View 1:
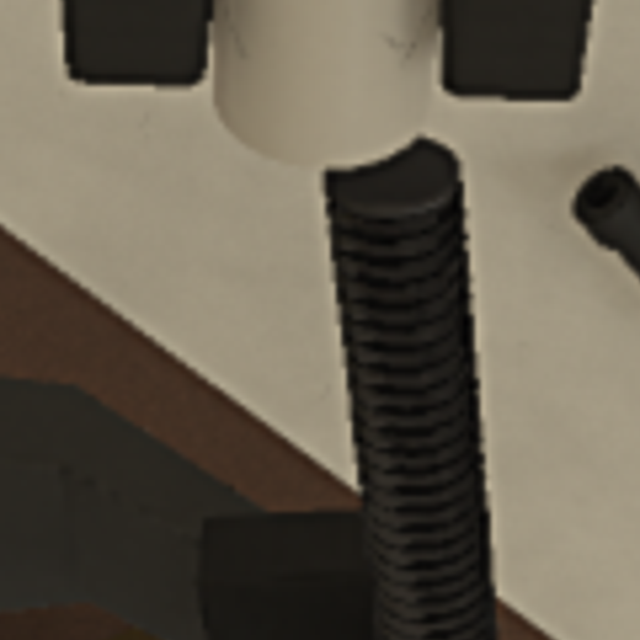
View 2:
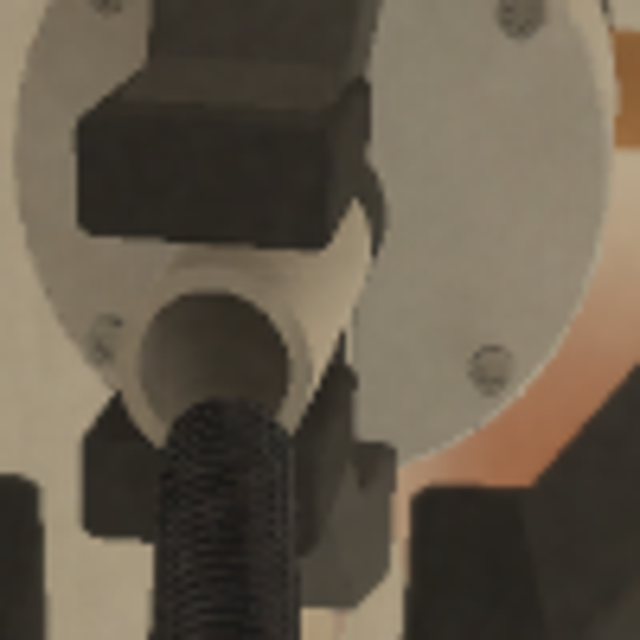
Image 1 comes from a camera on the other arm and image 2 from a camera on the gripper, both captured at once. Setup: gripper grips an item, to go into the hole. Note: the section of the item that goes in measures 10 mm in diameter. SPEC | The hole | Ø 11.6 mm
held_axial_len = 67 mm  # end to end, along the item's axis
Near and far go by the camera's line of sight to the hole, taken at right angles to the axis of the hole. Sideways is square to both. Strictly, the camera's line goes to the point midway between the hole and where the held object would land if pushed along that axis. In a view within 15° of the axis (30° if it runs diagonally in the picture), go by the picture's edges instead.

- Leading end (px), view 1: (391, 168)
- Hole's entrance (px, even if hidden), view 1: (323, 94)
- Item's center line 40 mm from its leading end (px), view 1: (431, 582)
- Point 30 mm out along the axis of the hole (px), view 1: (311, 384)
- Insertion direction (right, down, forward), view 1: [0.04, -0.76, -0.65]
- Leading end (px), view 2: (227, 456)
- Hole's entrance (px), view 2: (213, 369)
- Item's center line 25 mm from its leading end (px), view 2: (225, 621)
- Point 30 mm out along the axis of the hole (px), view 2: (136, 494)
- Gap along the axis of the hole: 0.0049 m
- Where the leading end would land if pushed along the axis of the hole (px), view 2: (237, 436)
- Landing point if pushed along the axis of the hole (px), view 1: (395, 115)
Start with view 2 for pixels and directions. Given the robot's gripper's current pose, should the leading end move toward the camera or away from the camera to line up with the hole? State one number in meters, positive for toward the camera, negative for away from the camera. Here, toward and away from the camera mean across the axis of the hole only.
0.0034
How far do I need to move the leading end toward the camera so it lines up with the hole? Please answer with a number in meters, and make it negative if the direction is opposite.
0.0034
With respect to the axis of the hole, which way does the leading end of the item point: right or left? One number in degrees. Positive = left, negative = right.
11
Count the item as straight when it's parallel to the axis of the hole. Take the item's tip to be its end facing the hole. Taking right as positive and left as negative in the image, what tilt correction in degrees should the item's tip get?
11°
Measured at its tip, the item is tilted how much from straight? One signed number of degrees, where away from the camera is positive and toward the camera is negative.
-3°
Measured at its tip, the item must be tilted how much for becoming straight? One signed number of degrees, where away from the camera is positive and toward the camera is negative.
+3°
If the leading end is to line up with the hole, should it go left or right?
Left
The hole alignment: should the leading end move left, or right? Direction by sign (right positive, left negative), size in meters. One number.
-0.0040
